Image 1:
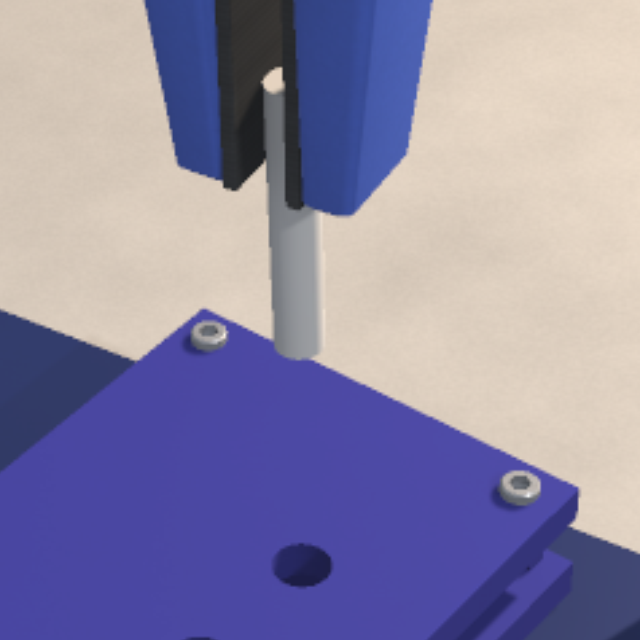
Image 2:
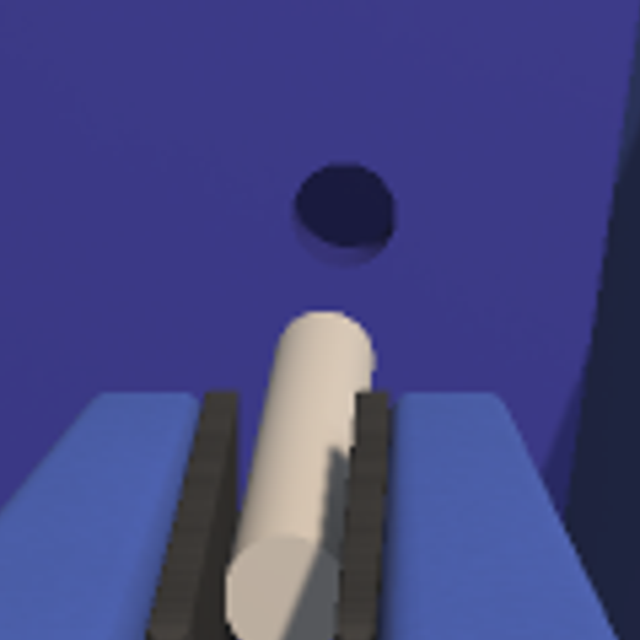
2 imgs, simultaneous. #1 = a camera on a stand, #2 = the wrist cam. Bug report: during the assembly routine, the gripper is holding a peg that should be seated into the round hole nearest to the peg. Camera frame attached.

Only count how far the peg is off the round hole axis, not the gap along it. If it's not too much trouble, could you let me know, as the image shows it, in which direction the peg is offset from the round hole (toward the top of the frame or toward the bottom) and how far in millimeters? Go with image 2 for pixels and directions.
Toward the top of the frame, 0.6 mm
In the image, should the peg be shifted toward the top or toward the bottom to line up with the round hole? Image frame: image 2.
Toward the bottom
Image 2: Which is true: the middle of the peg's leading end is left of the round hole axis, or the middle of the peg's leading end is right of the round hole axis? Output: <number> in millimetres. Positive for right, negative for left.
-0.1
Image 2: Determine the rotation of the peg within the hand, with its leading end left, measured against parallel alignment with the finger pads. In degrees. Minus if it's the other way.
-1
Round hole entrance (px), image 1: (301, 565)
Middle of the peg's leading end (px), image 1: (299, 343)
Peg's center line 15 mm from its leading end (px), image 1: (296, 243)
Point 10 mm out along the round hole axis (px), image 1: (300, 509)
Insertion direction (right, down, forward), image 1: [0.13, 0.77, 0.63]
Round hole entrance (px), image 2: (344, 215)
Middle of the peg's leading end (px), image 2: (323, 360)
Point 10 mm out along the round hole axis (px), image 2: (339, 251)
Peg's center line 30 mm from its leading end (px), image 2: (294, 540)
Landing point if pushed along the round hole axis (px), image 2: (343, 207)
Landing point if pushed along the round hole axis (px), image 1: (303, 562)
